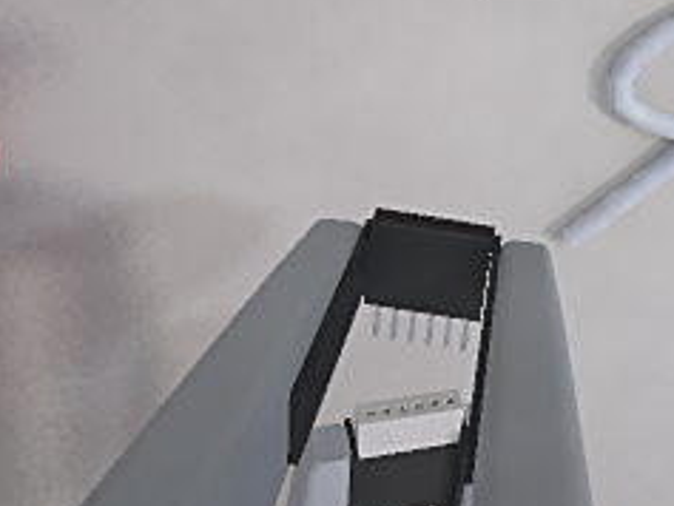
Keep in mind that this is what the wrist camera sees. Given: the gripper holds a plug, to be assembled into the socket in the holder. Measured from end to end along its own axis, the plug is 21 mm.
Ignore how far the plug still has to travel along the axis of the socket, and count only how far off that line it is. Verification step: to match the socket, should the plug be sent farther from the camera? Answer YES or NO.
YES

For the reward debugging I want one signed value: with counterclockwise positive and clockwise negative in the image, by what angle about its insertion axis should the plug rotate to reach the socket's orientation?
23.4°

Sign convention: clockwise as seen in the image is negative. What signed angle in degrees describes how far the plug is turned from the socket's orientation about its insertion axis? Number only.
-23.4
